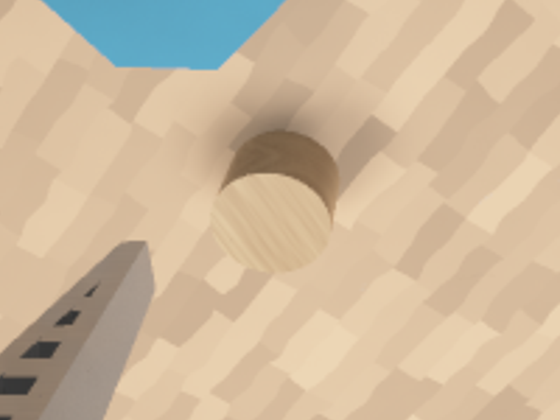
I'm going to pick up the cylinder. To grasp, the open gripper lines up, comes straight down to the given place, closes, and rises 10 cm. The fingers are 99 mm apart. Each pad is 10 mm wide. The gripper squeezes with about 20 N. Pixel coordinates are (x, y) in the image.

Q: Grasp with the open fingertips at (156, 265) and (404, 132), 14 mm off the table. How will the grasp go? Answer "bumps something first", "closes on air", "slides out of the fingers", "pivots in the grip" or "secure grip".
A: secure grip
